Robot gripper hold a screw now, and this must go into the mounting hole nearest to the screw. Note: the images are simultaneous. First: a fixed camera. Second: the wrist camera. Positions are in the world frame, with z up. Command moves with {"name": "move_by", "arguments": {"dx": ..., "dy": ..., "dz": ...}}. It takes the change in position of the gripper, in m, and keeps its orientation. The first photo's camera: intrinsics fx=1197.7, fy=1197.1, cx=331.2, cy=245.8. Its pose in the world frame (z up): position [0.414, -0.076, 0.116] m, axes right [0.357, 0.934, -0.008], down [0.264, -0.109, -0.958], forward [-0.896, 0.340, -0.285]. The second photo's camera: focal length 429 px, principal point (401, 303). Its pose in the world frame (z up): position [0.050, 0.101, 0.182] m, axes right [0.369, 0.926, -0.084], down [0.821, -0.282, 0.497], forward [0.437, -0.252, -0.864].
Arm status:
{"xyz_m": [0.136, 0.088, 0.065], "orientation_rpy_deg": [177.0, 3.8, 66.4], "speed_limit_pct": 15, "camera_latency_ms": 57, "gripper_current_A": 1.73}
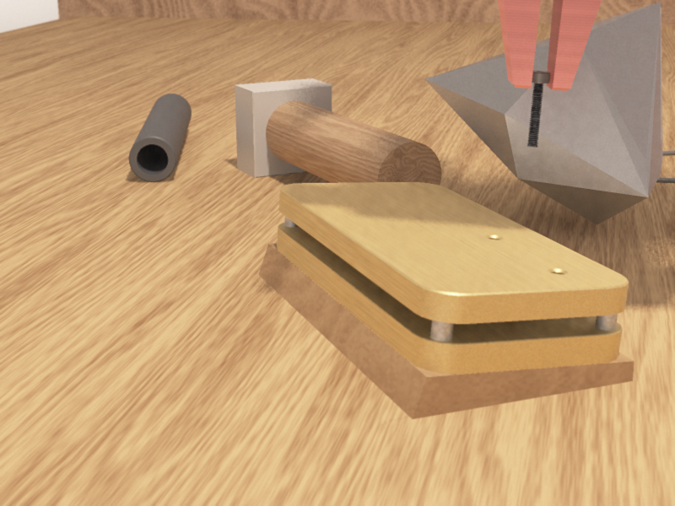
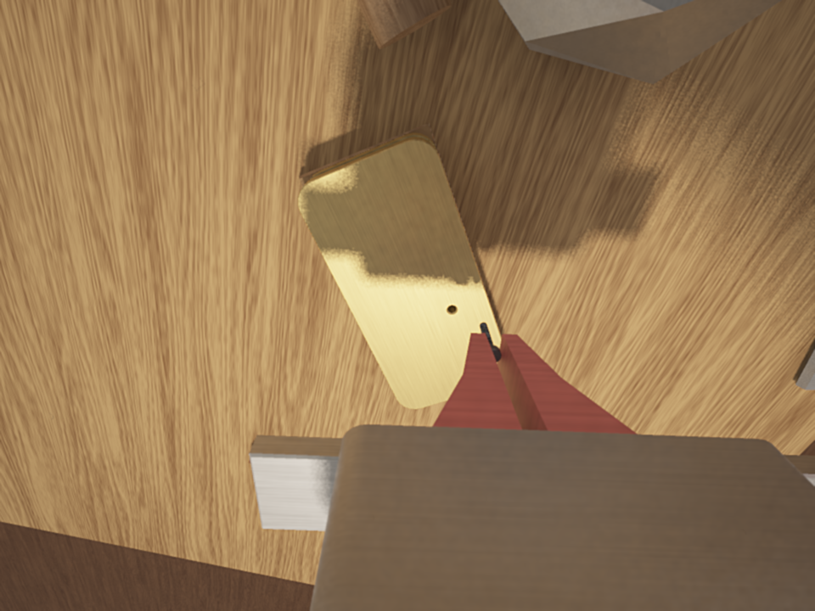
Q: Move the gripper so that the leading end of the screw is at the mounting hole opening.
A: {"name": "move_by", "arguments": {"dx": 0.003, "dy": -0.013, "dz": -0.023}}

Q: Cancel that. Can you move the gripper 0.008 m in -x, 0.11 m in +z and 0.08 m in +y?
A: {"name": "move_by", "arguments": {"dx": -0.008, "dy": 0.080, "dz": 0.110}}

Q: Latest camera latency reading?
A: 57 ms
